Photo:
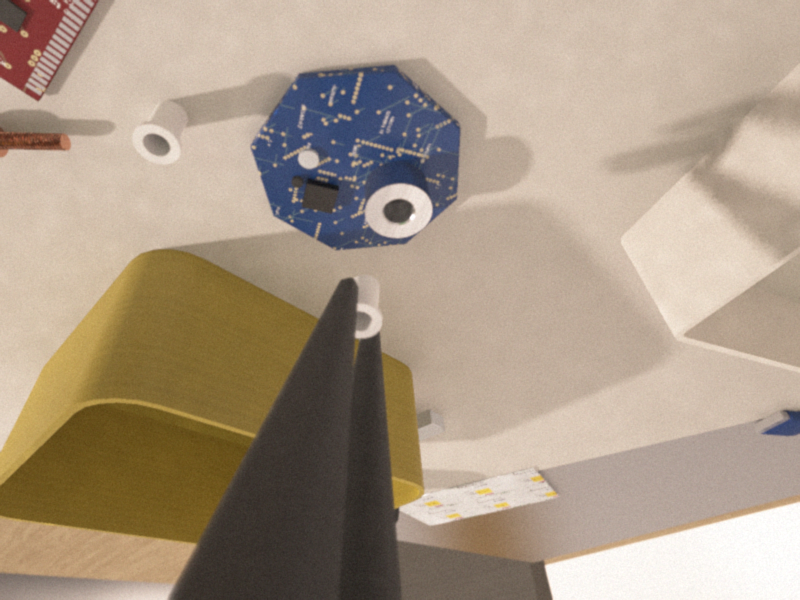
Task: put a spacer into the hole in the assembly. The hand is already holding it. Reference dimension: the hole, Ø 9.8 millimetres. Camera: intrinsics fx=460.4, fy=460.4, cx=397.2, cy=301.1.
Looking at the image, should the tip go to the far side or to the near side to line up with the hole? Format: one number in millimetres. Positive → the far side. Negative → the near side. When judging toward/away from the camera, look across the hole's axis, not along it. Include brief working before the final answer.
Tip at (364, 287), hole at (398, 212)
Gap along the axis ≈ 24.7 mm
Pushed straight in, it lands at (363, 233)
Its miss has a component of 18.1 px to the far side
Scale that way ≈ 2.36 px/mm
Offset = 18.1 / 2.36 = 7.7 mm
Answer: -7.7
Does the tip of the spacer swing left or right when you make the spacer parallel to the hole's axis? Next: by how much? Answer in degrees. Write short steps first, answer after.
Tip at (364, 287)
10 mm back along its center line: (362, 307)
If it were straight, that would be at (365, 312)
The difference has a component of 3.1 px left
At about 3.51 px/mm, that's 3.1 / 3.51 = 0.9 mm
Its tail end leans asin(0.9 / 10) = 5° that way, so its tip points right
Answer: 5° left
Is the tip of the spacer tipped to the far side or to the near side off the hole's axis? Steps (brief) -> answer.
If it were straight, the spacer would be seen about 48° from end-on
It's seen about 35° from end-on
Its tail end leans 48 - 35 = 13° to the near side, so its tip points to the far side
Answer: far side
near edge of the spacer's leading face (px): (364, 274)
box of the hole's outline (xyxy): [383, 200, 413, 224]
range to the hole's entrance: 15.2 cm
